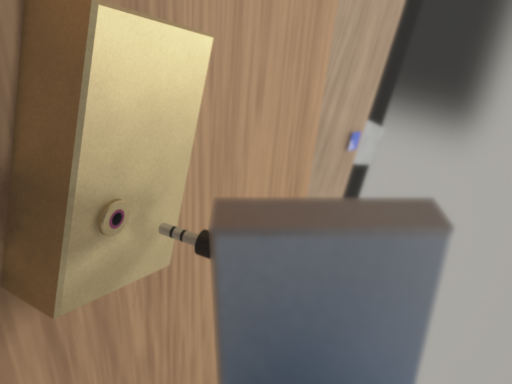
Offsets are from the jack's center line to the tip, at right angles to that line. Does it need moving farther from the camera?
No.

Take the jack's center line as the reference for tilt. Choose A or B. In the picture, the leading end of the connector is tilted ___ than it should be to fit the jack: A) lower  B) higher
A

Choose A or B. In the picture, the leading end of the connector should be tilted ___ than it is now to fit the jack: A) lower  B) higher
B

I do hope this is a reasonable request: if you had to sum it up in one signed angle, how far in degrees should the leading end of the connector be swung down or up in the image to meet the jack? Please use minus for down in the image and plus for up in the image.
+4°
